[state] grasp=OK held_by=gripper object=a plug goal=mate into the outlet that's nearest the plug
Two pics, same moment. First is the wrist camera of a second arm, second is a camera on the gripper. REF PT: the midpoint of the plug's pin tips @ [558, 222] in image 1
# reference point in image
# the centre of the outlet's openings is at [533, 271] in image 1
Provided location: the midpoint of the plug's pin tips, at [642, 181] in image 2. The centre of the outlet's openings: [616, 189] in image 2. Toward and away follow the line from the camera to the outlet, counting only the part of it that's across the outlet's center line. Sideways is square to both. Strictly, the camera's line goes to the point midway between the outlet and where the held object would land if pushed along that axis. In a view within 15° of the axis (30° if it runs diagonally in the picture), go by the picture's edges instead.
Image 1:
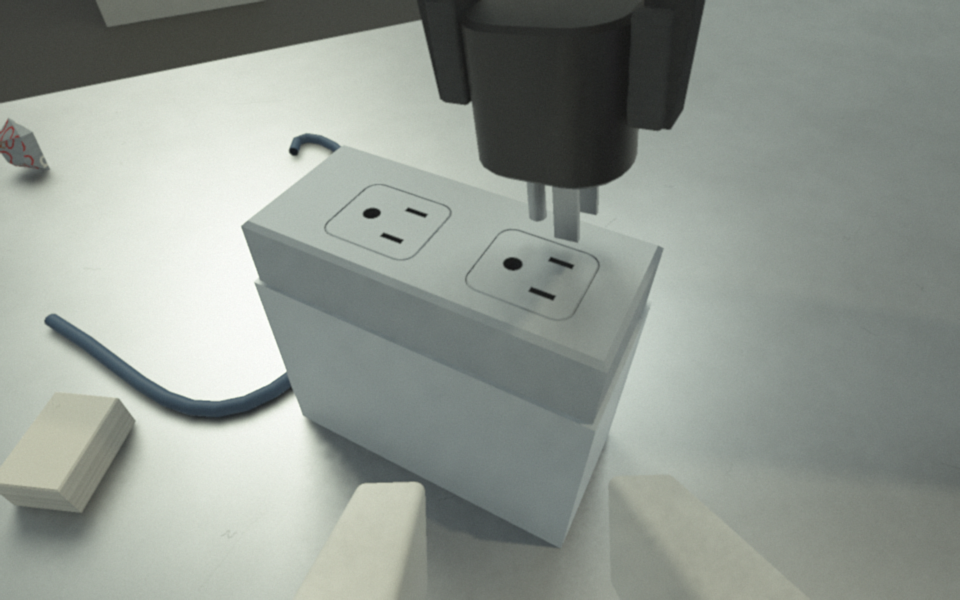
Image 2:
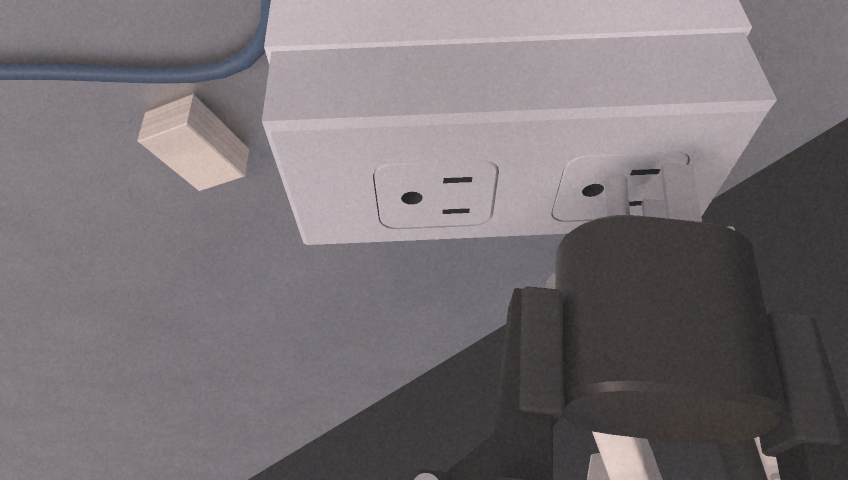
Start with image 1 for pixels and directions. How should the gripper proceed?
Tilt the plug's tail end 8 degrees right and 3 degrees closer to the camera, pivoting on its tip. Move the plug 4.8 mm left and 11.8 mm closer to the camera. Then slide it straight in.
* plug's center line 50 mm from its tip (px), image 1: [550, 21]
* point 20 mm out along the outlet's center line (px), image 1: [540, 209]
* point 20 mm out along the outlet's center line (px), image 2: [635, 259]
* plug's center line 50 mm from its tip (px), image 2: [664, 403]
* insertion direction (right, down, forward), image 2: [-0.04, -0.84, 0.54]
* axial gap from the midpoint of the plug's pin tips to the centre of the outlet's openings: 7.5 mm
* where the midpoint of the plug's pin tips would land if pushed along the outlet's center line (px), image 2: [634, 155]
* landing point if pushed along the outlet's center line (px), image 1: [555, 243]
